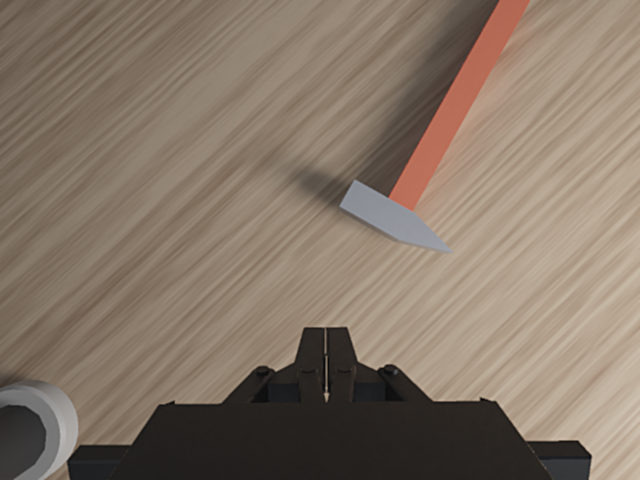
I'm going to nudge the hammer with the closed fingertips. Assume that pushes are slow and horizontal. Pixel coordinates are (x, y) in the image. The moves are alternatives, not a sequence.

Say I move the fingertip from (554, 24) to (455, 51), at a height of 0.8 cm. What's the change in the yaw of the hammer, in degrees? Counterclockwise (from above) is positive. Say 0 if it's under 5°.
16

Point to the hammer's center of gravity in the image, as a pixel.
(396, 203)

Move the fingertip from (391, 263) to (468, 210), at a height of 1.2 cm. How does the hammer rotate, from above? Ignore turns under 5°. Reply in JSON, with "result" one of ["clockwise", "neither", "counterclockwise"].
{"result": "counterclockwise"}

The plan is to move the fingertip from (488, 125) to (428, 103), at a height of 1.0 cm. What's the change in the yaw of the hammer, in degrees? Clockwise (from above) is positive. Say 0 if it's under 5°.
-22

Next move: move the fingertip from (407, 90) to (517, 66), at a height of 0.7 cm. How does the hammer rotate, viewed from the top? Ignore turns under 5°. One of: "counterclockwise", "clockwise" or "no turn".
clockwise

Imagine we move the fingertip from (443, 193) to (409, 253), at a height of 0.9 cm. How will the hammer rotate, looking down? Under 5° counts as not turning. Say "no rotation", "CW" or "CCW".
CW

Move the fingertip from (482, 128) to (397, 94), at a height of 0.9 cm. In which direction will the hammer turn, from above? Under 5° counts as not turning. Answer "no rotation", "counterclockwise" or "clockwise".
counterclockwise

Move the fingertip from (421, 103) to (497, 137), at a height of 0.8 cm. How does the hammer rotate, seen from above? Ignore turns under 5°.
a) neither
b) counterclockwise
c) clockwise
c
